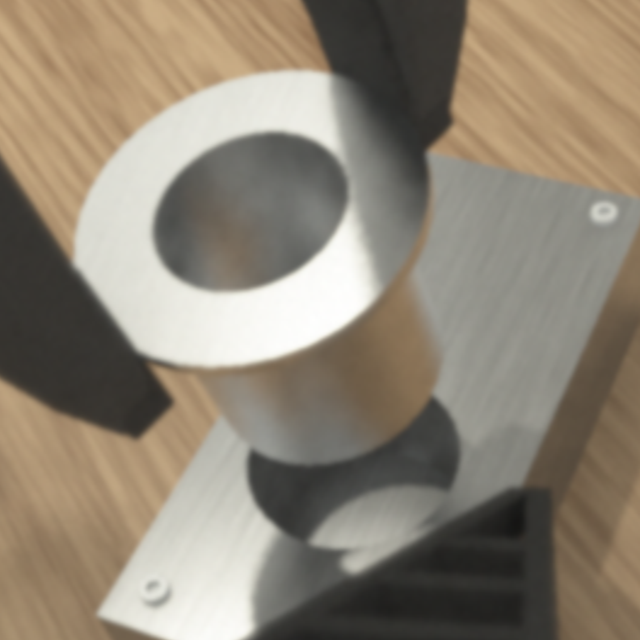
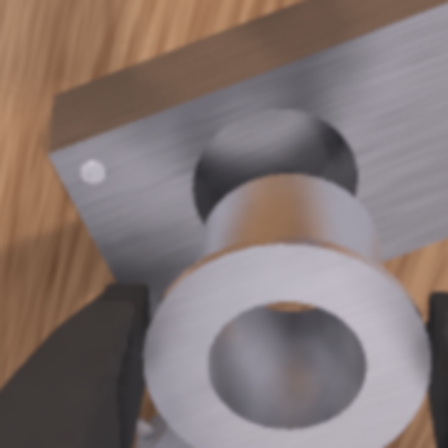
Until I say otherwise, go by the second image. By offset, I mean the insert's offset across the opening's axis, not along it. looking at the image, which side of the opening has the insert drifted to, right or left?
left
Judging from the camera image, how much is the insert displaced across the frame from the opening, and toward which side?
0.8 mm toward the left
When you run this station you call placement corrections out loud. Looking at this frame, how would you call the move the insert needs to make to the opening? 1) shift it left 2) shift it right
2
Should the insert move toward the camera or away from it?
toward
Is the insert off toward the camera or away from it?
away
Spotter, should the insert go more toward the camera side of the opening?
Yes
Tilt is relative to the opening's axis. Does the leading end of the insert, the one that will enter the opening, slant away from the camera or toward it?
away
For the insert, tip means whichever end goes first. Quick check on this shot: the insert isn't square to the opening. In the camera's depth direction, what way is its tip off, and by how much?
Away from the camera, 3°
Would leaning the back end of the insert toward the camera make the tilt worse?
Yes
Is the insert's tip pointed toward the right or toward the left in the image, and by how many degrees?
Toward the right, 9°
